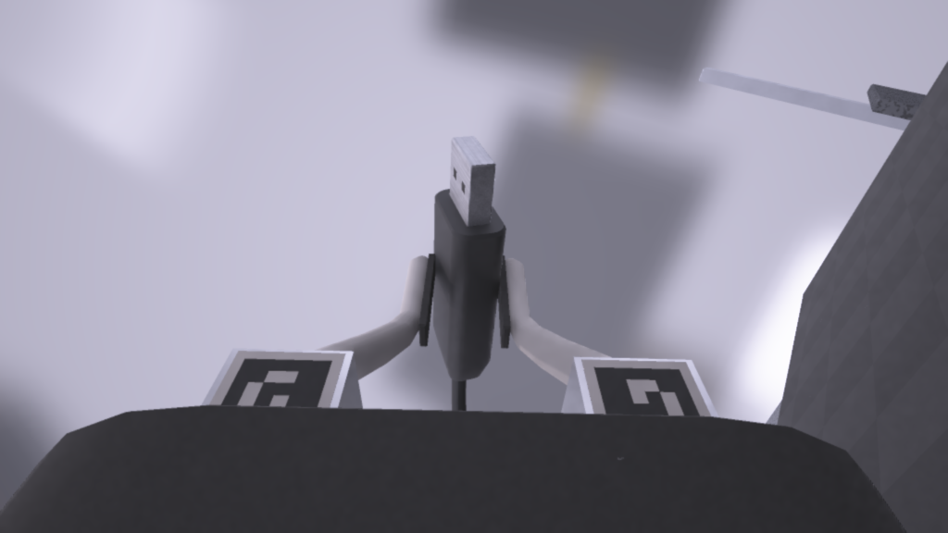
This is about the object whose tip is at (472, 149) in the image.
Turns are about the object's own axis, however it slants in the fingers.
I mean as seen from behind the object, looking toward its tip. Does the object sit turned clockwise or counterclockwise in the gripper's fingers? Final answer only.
clockwise
